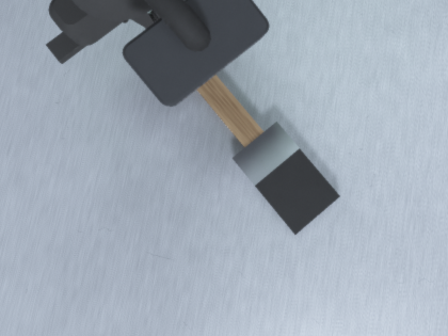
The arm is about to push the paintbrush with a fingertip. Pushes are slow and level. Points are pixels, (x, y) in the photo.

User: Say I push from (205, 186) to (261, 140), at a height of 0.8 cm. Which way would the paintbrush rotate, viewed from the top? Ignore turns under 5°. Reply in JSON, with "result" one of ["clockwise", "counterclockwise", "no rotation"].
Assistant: {"result": "no rotation"}
